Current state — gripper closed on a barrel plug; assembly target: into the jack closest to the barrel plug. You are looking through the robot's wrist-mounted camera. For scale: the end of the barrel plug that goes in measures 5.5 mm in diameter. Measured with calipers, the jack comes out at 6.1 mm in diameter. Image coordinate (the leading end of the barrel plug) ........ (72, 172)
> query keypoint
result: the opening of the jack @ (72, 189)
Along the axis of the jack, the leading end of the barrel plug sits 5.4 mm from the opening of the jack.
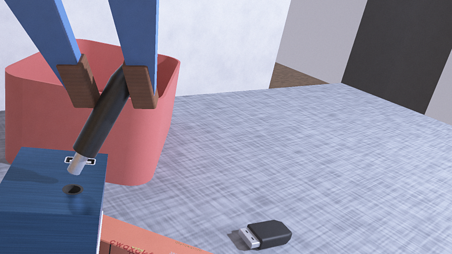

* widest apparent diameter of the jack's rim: 16 px
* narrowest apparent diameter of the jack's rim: 8 px
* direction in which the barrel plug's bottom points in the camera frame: [-0.52, 0.84, 0.18]
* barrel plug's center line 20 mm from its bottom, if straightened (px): (75, 129)
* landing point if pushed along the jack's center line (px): (71, 183)
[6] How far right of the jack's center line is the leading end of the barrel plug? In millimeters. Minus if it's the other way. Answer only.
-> -1
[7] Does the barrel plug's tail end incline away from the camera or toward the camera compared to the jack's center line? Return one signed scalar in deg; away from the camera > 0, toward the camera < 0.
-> 2
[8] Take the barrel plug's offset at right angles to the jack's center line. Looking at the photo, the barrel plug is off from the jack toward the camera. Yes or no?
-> No
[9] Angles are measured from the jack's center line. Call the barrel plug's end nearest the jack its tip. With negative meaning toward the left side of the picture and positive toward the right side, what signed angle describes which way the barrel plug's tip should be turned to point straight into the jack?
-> +22°
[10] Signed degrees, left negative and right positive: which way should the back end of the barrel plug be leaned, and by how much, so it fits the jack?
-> -22°
